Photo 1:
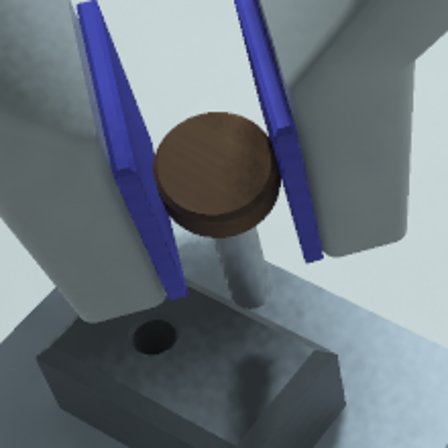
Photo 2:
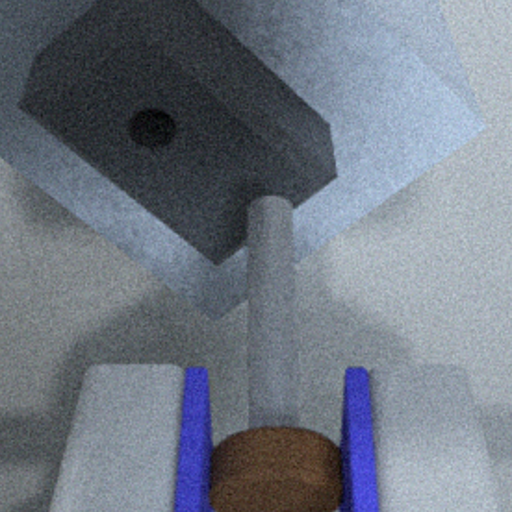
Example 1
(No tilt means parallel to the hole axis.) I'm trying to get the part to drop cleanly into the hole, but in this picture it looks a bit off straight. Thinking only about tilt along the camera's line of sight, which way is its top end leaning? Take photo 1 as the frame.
Toward the camera
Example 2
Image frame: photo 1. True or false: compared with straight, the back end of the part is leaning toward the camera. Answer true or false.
true
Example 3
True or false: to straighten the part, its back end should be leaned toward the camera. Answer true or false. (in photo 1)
false
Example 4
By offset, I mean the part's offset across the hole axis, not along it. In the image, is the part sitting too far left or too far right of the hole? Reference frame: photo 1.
Right
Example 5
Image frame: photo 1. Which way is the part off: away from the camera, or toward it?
toward
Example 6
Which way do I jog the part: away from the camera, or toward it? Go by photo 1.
away
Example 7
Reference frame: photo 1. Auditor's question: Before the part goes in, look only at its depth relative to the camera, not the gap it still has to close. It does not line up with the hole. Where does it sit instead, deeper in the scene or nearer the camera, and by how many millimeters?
Nearer the camera, 4.7 mm
